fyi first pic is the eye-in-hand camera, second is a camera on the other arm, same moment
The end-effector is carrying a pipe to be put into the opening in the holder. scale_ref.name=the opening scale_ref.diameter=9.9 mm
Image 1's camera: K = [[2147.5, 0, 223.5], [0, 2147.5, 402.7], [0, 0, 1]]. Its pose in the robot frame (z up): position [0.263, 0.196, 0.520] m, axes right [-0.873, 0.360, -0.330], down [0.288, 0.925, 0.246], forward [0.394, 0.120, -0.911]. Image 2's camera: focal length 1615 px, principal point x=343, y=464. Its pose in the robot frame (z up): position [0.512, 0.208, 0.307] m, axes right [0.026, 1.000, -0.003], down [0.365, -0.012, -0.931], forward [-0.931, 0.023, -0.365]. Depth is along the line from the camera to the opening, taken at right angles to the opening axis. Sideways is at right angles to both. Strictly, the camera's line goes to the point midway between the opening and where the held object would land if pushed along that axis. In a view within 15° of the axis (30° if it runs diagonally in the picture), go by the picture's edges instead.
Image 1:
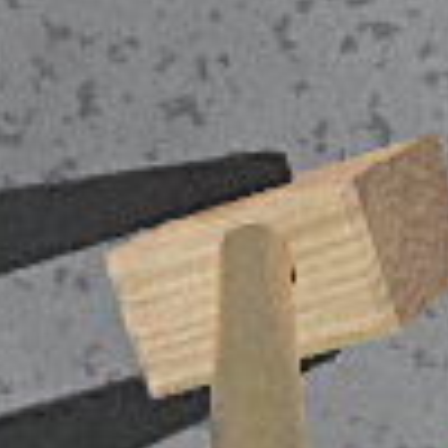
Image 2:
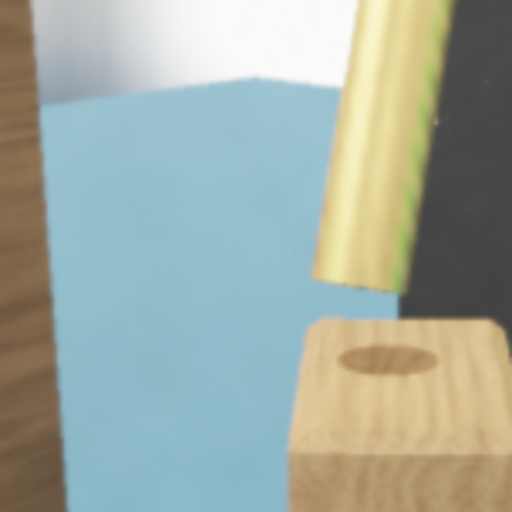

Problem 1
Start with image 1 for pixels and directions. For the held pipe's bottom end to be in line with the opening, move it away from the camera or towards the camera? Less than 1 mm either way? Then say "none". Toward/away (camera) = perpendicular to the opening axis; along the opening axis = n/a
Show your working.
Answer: Image 1: leading end at x=253, y=258, opening at x=258, y=275
Image 2: leading end at x=358, y=286, opening at x=388, y=359
Let g be the gap along the axis, d the offset away from image 1's camera, and s the offset downward in image 1
s ≈ -2.2 mm
In image 1 it looks -0.5 mm out along the axis: 0.37 g + 0.93 d + 0.01 s = -0.5
In image 2 it looks 7.0 mm out along the axis: 0.95 g - 0.3 d + 0.07 s = 7.0
Solving: g = 6.5 mm, d = -3.1 mm
Final answer: away
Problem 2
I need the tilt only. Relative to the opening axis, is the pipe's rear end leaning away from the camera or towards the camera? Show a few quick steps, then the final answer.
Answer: Leading end at x=253, y=258
50 mm back along its center line: x=256, y=377
If it were straight, that would be at x=102, y=346
The difference has a component of 105.2 px towards the camera
At about 8.66 px/mm, that's 105.2 / 8.66 = 12.1 mm
Its rear end leans asin(12.1 / 50) = 14° that way, so its leading end points away from the camera
Final answer: towards
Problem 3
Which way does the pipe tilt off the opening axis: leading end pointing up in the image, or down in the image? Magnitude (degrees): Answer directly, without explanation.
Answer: 13 deg up
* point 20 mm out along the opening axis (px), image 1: x=207, y=307
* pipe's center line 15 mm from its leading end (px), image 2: x=384, y=131
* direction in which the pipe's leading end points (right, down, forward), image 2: [-0.16, 0.98, 0.08]
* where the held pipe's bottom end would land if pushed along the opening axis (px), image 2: x=358, y=351
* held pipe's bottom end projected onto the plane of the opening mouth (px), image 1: x=269, y=249
